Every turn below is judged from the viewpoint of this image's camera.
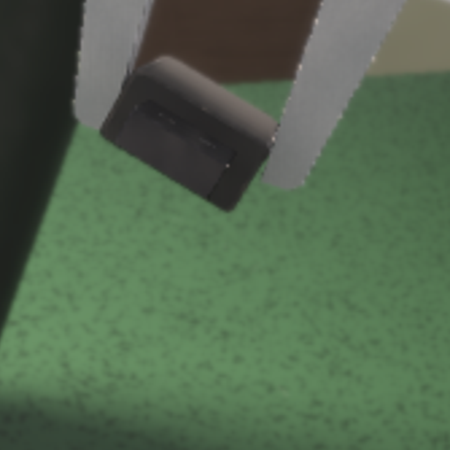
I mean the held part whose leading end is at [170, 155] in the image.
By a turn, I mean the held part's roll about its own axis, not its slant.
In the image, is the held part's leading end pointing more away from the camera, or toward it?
toward

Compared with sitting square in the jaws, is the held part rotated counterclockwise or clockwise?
clockwise

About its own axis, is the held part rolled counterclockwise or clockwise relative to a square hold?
clockwise
